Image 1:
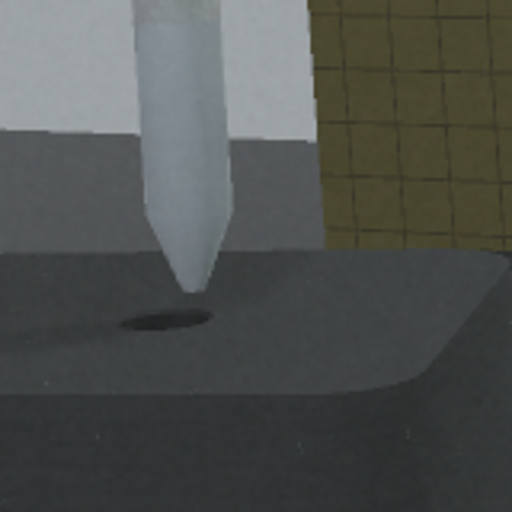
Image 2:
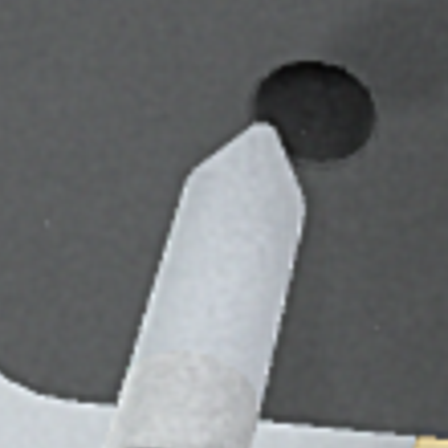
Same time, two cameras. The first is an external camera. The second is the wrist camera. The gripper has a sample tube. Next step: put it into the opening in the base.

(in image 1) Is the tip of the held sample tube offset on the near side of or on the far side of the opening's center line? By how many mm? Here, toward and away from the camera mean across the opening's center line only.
near side, 1 mm
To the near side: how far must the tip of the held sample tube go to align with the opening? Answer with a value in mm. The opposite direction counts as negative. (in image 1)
-1
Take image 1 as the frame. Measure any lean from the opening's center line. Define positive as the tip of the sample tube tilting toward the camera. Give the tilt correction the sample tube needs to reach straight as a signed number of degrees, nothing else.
-2.4
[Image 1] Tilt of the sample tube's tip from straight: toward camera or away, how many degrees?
Toward, 2.4°
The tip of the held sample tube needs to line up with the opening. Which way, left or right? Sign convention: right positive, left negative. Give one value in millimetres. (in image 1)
-4
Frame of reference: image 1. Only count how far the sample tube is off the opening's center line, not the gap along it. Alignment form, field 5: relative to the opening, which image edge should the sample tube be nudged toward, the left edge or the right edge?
Left edge
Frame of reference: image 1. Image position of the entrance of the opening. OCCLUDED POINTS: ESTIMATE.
(163, 319)
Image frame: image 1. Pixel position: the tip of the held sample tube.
(194, 290)
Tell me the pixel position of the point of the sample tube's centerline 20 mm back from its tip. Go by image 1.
(183, 118)
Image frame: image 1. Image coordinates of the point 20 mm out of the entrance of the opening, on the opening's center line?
(150, 149)
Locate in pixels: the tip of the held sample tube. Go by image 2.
(262, 135)
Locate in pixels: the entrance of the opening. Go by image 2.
(313, 115)
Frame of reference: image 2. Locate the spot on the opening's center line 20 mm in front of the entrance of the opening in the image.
(276, 261)
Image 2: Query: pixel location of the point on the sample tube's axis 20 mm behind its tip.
(219, 293)
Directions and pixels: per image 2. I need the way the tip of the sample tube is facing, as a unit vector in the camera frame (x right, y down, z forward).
[0.14, -0.67, 0.73]
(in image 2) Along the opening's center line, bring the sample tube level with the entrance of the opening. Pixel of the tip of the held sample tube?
(269, 112)
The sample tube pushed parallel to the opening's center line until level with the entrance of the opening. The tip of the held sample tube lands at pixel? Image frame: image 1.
(196, 318)
